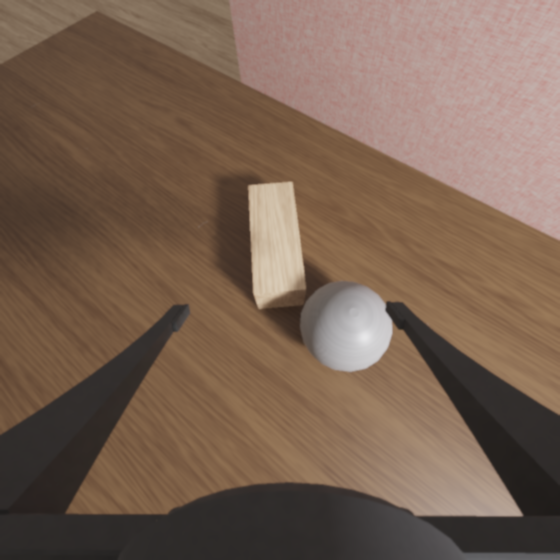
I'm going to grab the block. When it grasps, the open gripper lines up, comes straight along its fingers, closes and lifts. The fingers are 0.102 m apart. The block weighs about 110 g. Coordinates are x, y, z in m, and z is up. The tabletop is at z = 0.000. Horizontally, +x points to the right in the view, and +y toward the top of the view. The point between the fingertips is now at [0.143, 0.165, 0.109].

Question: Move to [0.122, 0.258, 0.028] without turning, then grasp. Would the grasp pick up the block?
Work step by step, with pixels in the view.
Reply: Open fingertips: [208, 238] and [318, 236]
Their height above the table: 0.028 m
Way in: clear.
The fingers overlap it by 0.021 m from their tips.
Width at the pads: 0.042 m
Once gripped, the pads press on it head-on.
Weight: about 110 g
Center of mass: [275, 244]
The pads can hold that.
Answer: Yes.

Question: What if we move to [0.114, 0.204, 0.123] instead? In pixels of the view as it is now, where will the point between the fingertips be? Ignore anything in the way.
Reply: [231, 230]

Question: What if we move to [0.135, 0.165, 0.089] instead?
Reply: [273, 317]
